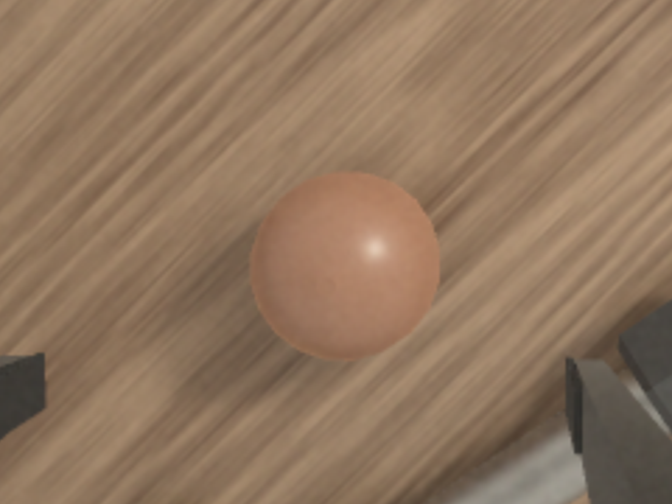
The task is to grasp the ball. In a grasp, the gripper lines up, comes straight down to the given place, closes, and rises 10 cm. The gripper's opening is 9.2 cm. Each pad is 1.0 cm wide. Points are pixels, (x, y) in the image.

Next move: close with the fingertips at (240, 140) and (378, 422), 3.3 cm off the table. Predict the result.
It's held firmly, and lifts cleanly.
